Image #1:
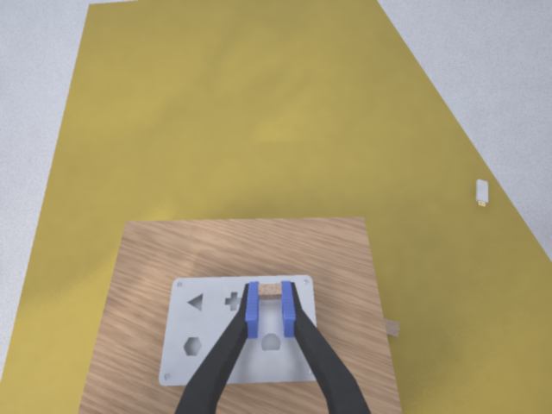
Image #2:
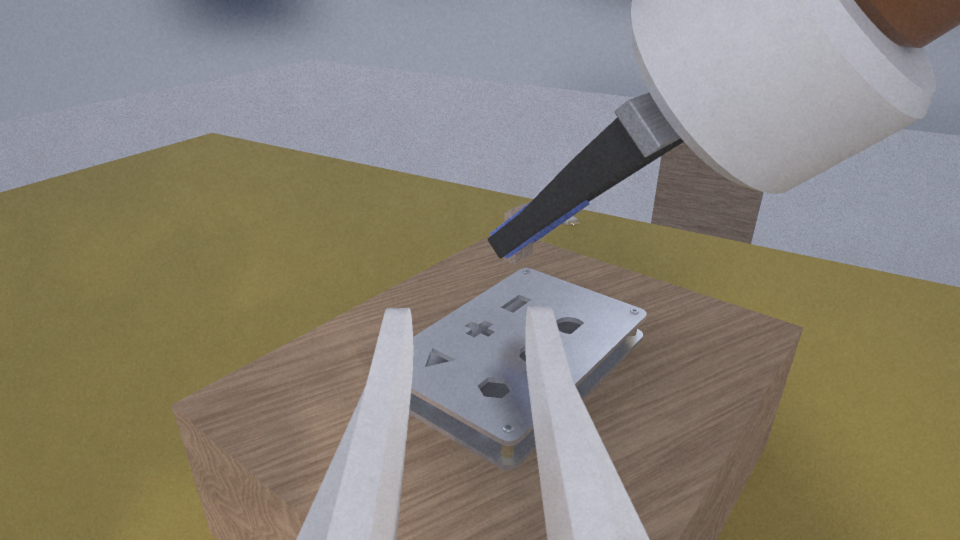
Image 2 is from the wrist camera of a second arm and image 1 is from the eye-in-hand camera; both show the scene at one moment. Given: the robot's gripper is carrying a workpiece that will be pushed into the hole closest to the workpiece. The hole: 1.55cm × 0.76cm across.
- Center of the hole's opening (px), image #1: (270, 300)
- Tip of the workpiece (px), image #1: (270, 295)
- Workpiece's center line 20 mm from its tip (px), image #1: (270, 290)
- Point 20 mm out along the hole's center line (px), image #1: (270, 296)
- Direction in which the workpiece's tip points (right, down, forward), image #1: [-0.02, 0.45, 0.89]
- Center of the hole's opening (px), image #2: (516, 303)
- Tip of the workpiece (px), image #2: (518, 256)
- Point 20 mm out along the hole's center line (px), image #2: (517, 267)
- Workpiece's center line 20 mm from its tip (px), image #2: (519, 217)
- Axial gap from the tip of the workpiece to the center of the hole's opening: 25.4 mm
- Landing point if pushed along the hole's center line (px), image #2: (516, 303)
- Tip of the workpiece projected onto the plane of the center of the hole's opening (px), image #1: (270, 300)

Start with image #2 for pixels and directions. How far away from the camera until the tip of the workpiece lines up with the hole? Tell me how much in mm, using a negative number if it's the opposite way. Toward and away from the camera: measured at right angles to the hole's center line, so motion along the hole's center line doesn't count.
0.0
